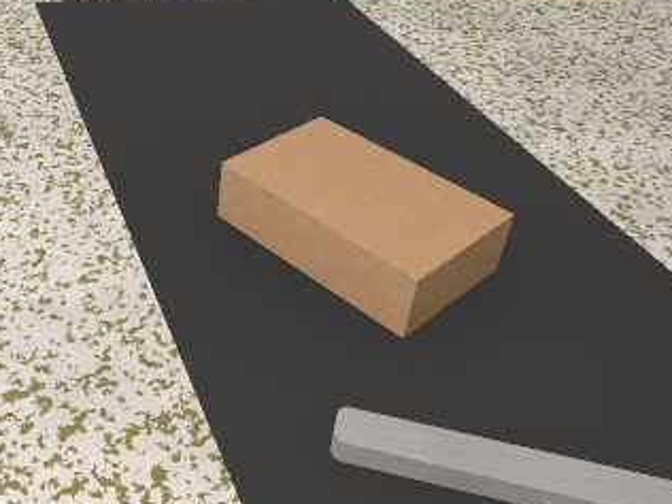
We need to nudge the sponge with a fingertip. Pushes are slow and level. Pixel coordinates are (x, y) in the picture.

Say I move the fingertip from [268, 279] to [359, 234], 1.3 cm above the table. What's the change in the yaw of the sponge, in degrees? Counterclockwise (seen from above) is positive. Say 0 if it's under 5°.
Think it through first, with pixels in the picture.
In the picture, it goes mostly right.
The center of mass is at [357, 214].
The push's line passes below the center of mass.
Pushing right, below the center of mass, turns it counterclockwise.
Answer: 21
